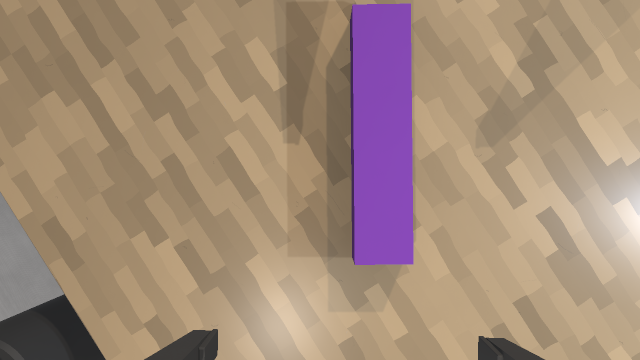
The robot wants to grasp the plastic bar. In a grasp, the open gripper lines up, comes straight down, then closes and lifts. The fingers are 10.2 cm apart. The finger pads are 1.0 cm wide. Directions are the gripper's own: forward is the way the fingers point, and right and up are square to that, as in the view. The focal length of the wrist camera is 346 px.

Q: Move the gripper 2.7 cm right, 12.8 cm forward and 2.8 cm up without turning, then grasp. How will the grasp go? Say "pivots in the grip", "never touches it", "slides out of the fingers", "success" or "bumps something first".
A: success

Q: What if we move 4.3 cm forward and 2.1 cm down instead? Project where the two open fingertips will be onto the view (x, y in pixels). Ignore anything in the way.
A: (242, 344) and (440, 350)
